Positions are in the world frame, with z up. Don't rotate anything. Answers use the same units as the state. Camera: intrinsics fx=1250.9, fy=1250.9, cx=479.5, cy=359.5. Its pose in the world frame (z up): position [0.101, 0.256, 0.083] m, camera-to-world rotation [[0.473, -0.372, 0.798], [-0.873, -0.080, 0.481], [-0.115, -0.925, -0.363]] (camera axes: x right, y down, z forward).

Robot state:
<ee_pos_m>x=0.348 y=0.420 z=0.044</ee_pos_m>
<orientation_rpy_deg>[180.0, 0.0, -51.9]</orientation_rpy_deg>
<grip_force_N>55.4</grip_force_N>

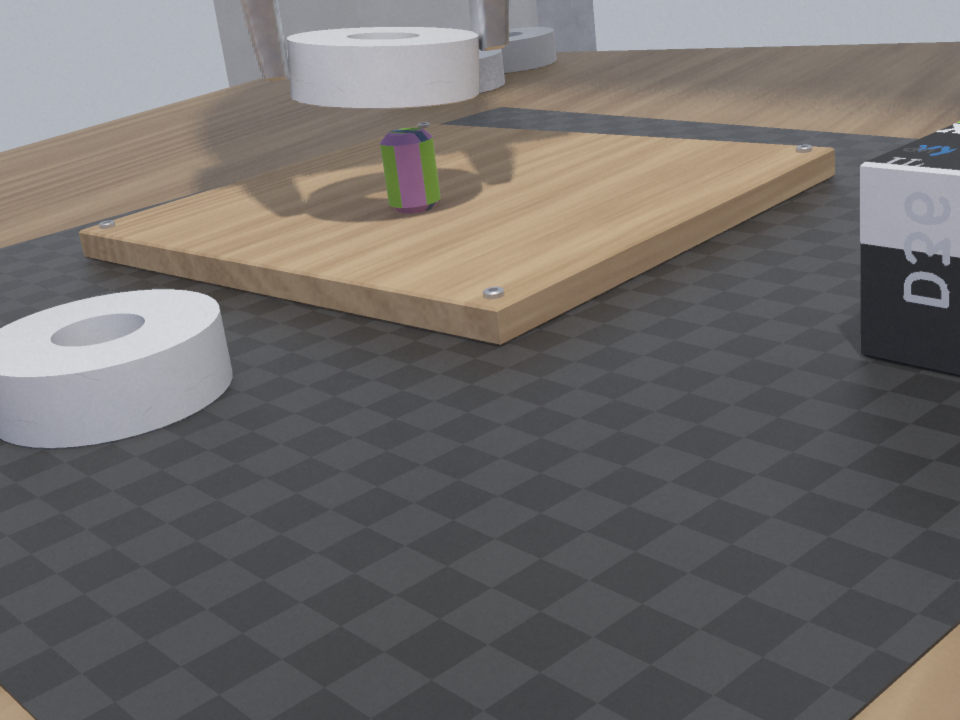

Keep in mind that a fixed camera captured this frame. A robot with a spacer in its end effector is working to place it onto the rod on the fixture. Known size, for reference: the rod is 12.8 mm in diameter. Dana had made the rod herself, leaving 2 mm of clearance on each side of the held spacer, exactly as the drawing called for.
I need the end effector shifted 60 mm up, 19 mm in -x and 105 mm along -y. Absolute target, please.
x=0.329 y=0.315 z=0.104
